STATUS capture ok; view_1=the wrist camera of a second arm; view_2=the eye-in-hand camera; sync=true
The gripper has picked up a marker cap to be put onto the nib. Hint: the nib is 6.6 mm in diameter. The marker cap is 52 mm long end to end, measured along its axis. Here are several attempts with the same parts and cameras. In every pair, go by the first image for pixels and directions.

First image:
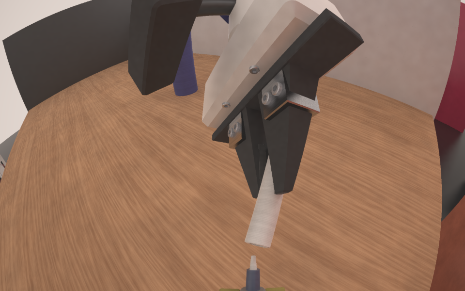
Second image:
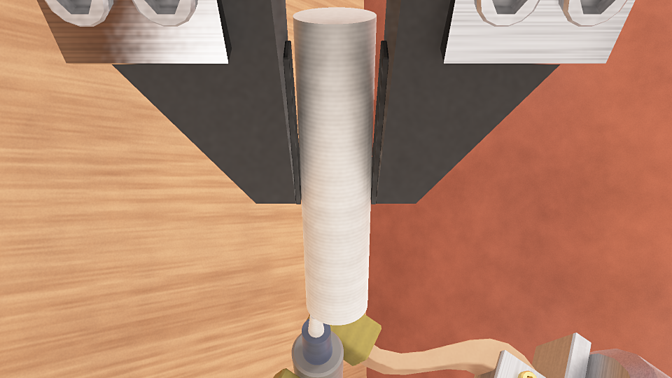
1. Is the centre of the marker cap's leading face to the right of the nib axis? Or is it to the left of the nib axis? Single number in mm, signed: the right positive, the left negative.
1.5
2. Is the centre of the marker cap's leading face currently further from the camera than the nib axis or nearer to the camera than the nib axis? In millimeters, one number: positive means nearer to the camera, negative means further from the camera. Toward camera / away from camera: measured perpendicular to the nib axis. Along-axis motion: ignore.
4.0
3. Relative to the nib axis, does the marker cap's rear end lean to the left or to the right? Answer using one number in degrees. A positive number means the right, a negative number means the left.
16
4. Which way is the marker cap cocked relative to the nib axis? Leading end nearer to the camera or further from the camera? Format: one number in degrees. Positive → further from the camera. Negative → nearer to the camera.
-10

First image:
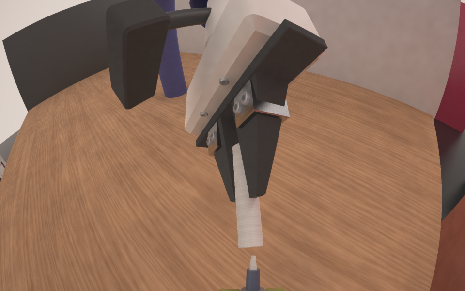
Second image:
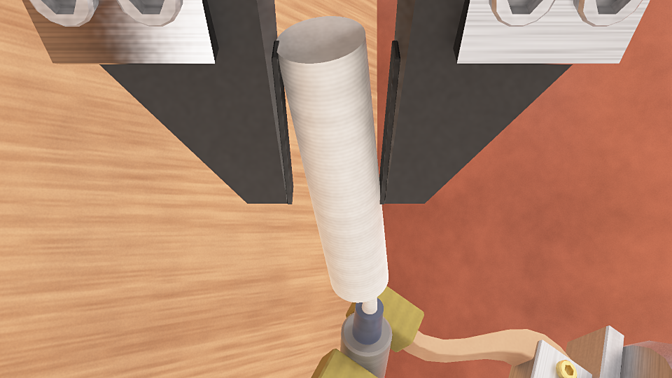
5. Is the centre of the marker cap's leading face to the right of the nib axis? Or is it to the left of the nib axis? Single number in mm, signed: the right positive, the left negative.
-1.1
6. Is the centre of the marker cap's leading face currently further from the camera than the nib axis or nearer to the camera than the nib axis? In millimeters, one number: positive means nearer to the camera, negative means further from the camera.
-2.3
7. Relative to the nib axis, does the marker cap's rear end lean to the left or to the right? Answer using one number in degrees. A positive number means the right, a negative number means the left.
-4
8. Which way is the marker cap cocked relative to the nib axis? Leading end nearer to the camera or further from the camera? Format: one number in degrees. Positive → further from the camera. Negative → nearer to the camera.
-7

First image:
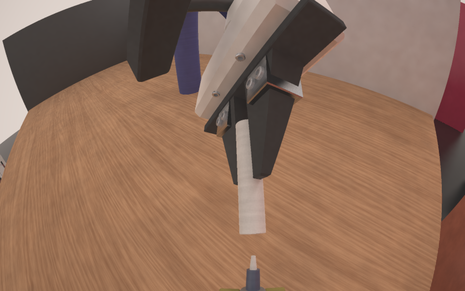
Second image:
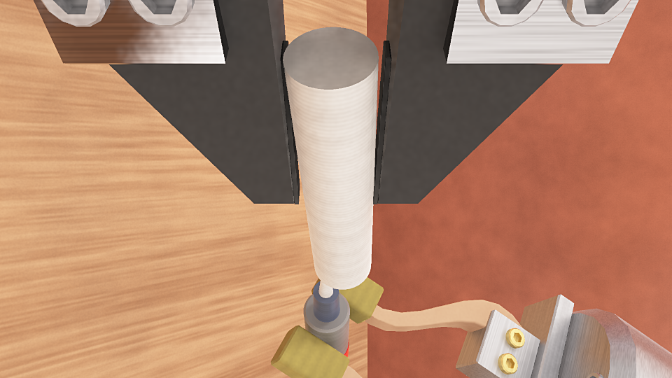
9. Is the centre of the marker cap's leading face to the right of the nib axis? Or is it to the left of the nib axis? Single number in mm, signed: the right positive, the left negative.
-0.3
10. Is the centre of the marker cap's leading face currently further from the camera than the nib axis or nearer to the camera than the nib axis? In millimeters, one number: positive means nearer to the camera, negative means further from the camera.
4.4
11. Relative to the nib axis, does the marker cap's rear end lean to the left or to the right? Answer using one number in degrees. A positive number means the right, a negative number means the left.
-2
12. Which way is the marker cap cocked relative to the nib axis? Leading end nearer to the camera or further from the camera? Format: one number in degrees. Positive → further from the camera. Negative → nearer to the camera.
-1

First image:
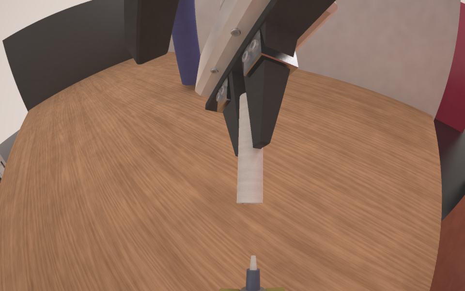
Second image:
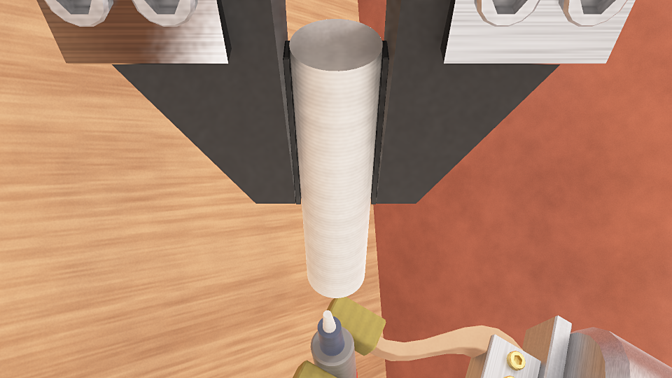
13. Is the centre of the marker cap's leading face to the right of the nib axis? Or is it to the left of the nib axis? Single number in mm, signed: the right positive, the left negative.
-1.6
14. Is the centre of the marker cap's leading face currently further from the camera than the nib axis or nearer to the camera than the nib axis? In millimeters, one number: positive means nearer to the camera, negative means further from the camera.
4.9
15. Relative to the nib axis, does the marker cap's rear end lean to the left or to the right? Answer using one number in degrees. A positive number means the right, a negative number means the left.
2
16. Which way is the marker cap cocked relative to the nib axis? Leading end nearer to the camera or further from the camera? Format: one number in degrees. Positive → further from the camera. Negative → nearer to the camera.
3

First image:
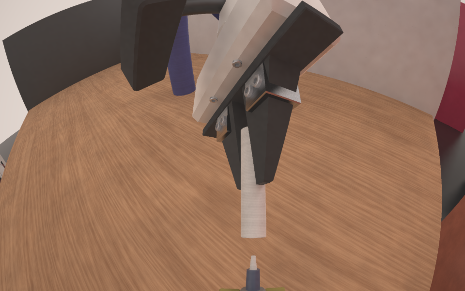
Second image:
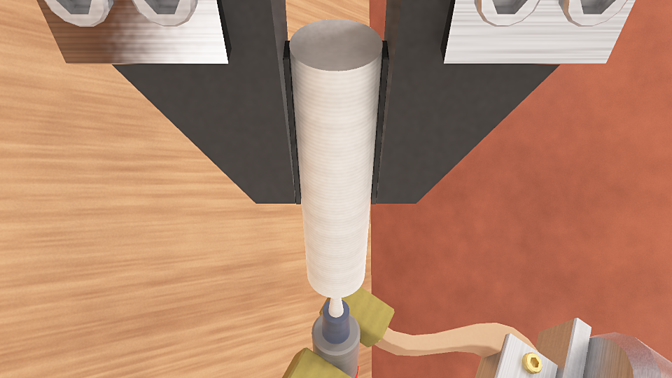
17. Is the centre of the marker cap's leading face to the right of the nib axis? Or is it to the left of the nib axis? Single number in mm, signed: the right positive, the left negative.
0.0
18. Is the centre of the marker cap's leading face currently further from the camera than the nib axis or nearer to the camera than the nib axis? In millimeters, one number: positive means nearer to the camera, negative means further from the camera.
0.0
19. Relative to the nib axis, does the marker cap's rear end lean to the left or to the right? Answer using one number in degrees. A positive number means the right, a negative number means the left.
0
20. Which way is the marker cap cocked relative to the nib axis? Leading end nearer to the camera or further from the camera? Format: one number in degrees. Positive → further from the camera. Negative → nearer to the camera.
0

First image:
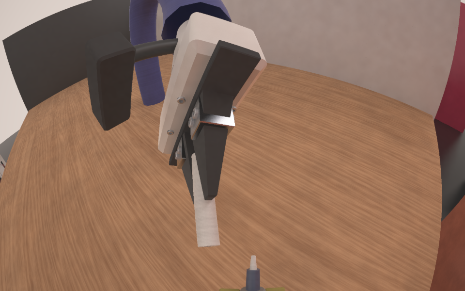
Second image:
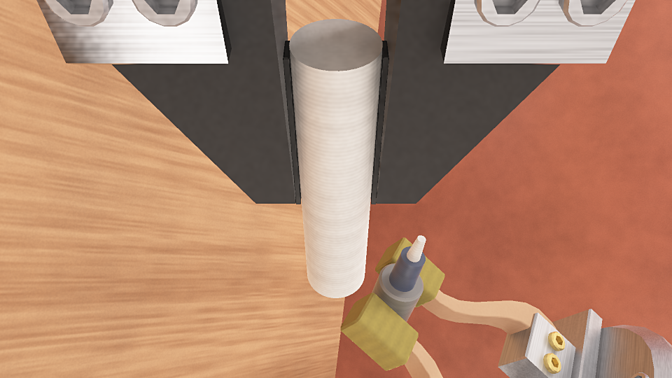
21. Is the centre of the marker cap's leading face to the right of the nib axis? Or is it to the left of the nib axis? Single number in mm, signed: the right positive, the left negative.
-21.1
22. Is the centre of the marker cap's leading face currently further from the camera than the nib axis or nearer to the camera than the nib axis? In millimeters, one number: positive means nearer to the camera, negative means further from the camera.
-12.6
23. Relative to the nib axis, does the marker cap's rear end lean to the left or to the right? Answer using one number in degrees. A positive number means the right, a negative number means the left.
-8
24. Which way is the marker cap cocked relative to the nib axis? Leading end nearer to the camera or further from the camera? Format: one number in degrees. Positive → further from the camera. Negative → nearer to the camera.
-8
